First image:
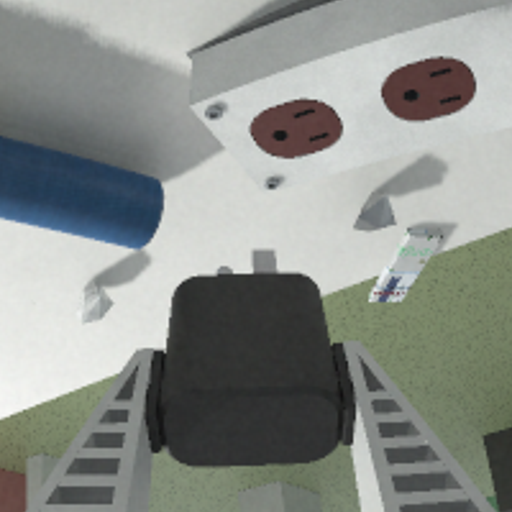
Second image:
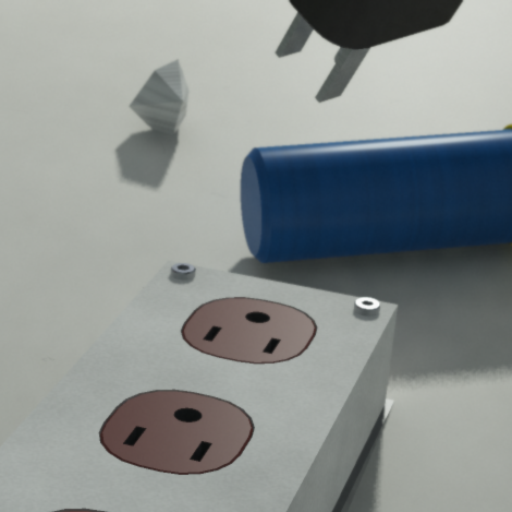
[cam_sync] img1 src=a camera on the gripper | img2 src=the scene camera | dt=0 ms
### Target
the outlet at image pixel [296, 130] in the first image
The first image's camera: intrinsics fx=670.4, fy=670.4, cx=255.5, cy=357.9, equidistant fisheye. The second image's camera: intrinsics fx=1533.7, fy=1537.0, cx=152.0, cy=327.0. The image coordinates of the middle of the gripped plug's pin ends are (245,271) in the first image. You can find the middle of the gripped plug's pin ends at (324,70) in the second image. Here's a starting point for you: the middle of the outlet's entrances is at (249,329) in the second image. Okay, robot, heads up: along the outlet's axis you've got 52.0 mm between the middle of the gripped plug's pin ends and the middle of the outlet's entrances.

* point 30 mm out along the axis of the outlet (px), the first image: (302,205)
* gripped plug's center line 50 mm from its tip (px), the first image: (249,390)
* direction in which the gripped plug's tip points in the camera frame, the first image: [-0.03, -0.62, 0.78]
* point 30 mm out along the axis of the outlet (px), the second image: (259,194)
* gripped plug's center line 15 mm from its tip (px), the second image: (358,14)
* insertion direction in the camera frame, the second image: [-0.04, 0.89, 0.46]
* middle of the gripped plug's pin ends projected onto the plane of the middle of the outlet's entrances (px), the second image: (302,305)
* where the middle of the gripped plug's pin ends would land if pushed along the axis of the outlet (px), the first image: (243,131)
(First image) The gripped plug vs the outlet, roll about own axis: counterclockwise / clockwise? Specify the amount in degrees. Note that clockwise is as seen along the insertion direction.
clockwise, 26°
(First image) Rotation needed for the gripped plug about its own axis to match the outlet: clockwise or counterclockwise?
counterclockwise
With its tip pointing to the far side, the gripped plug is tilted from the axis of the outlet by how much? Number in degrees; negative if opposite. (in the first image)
29
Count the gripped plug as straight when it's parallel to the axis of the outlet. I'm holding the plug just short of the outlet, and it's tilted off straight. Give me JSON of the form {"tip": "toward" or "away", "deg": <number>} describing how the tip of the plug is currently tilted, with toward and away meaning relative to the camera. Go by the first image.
{"tip": "away", "deg": 29}
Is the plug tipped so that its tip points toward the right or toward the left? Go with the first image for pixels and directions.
Its tip points toward the left.
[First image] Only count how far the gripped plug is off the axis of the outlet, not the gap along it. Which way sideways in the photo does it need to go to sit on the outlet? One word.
right
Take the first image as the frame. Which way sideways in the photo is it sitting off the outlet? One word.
left
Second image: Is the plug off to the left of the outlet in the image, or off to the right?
It's off to the right.
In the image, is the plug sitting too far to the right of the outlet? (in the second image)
Yes
